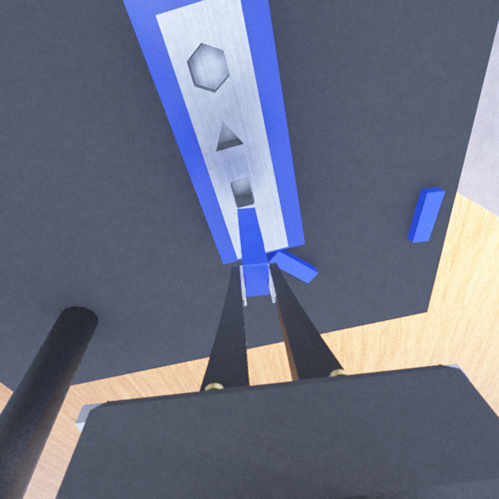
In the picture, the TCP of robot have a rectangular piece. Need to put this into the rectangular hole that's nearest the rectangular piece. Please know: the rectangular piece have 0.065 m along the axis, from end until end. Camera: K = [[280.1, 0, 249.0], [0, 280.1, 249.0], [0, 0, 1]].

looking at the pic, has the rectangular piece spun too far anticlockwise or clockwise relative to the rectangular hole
clockwise
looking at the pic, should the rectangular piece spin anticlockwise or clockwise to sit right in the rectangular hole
anticlockwise
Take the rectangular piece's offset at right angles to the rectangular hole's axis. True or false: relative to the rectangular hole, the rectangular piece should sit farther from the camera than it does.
False
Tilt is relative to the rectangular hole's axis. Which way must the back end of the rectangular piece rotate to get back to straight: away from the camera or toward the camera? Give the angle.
Away from the camera, 2°
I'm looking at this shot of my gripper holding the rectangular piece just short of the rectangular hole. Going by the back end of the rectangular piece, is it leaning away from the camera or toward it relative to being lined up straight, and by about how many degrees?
Toward the camera, 2°
